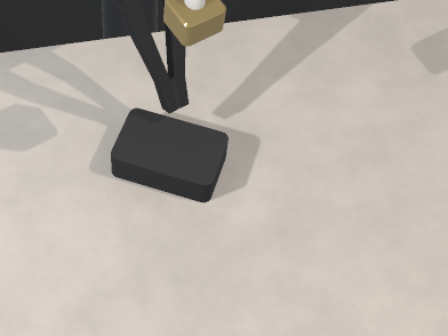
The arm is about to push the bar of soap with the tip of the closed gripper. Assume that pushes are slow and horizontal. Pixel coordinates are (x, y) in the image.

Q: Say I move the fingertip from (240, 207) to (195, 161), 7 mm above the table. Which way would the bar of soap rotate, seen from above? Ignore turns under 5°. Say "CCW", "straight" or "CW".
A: CCW
